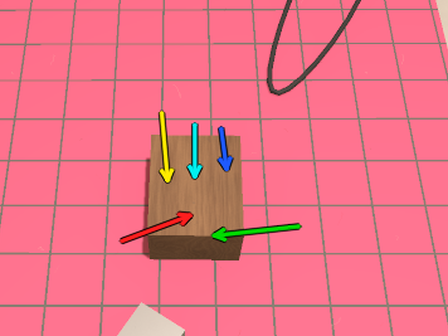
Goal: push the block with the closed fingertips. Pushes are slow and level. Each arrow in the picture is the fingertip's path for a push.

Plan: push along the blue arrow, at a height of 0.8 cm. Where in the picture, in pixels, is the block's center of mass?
(195, 197)

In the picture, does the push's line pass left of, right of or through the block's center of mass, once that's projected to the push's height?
Right of it

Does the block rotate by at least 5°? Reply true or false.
true
